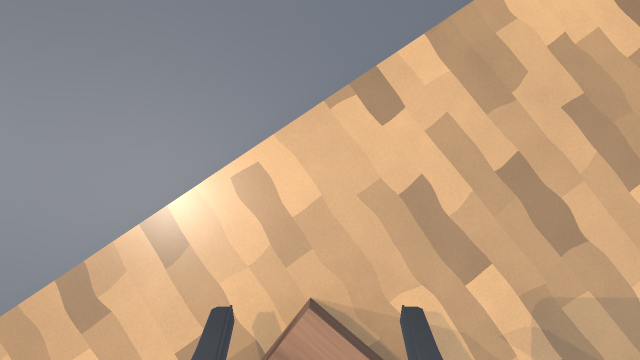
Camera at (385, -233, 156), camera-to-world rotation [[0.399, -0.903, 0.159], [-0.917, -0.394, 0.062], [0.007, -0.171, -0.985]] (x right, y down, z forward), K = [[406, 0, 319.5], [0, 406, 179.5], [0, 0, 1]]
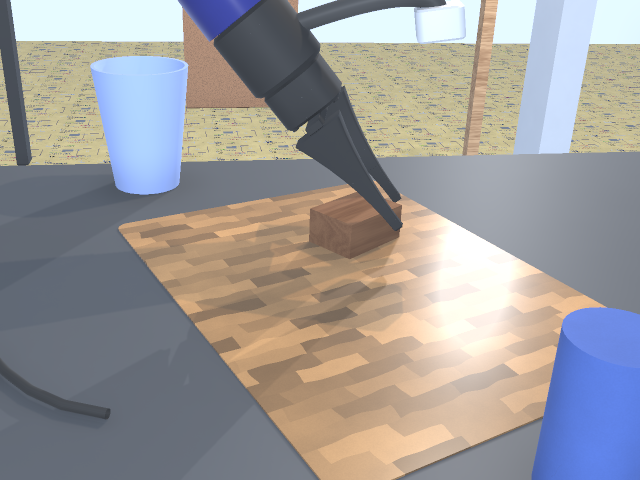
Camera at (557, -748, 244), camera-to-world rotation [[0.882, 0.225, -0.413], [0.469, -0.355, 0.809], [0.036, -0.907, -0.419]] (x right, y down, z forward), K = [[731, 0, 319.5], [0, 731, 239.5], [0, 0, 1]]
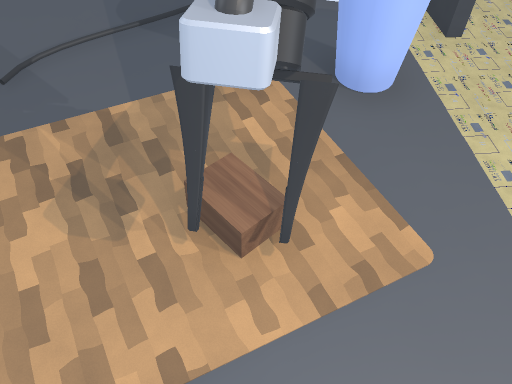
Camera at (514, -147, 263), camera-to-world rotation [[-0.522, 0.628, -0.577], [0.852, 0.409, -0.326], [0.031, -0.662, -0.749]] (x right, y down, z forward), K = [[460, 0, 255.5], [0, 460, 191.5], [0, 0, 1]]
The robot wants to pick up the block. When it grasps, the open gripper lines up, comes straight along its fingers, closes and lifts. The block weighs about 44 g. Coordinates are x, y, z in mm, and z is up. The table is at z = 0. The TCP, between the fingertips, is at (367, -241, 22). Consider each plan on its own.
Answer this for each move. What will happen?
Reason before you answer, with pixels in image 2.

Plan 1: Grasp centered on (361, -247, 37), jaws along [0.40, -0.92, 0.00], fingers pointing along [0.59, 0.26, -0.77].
Open fingertips: (390, 209) and (389, 184)
Their height above the table: 37 mm
Way in: clear.
Between the pads: nothing. They close 8 mm short of it.
Answer: The fingers miss it, and close on air.

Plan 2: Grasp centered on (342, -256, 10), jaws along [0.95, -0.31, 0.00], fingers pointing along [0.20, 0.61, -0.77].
Open fingertips: (337, 216) and (385, 237)
Their height above the table: 10 mm
Way in: clear.
The fingers overlap it by 27 mm from their tips.
Width at the pads: 43 mm
Once gripped, the pads press on it head-on.
Weight: about 44 g
Center of mass: (355, 223)
The pads can hold that.
Answer: It's held firmly, and lifts cleanly.

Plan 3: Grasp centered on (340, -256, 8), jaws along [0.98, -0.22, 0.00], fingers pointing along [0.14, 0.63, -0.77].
Open fingertips: (332, 218) and (384, 237)
Their height above the table: 8 mm
Way in: clear.
The fingers overlap it by 29 mm from their tips.
Width at the pads: 43 mm
Once gripped, the pads press on it head-on.
Weight: about 44 g
Center of mass: (355, 223)
The pads can hold that.
Answer: It's held firmly, and lifts cleanly.
